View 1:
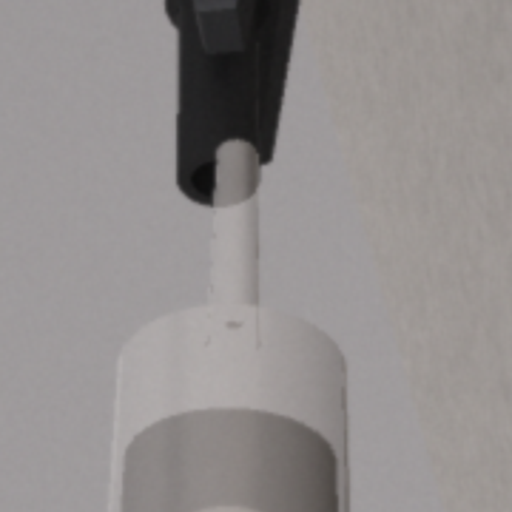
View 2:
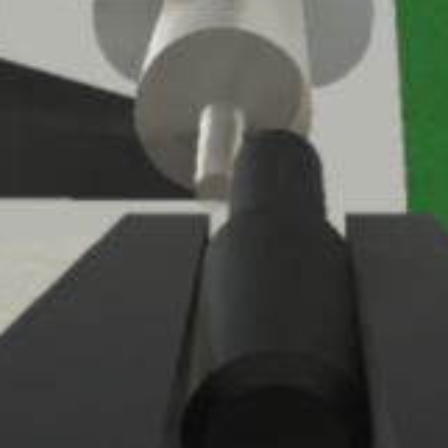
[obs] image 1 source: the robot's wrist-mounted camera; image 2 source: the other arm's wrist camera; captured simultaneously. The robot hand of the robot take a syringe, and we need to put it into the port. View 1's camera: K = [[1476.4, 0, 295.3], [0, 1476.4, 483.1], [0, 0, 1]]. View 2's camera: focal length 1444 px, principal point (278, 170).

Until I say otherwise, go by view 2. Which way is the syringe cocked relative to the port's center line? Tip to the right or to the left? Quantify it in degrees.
0°

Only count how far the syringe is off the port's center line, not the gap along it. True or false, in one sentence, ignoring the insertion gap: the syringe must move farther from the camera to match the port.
False, it must not move farther from the camera.

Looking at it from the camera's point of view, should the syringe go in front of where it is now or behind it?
front

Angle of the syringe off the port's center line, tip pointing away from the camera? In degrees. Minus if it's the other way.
1
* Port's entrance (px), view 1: (218, 179)
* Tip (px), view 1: (237, 153)
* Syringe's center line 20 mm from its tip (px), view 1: (233, 326)
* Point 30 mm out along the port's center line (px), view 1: (219, 439)
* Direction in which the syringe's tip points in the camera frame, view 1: [0.00, -0.86, 0.50]
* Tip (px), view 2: (215, 191)
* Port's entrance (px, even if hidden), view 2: (277, 171)
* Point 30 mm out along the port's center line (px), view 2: (277, 88)
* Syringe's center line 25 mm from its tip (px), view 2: (223, 113)
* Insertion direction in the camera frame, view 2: [0.00, 0.31, -0.95]
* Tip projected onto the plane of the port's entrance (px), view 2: (214, 199)
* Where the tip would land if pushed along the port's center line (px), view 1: (236, 135)
